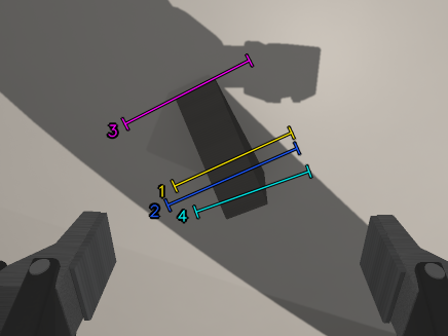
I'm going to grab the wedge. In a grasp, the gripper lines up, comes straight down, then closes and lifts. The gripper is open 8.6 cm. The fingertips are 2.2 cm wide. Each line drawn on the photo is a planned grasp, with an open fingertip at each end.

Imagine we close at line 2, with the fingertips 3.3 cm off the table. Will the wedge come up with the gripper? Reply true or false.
false
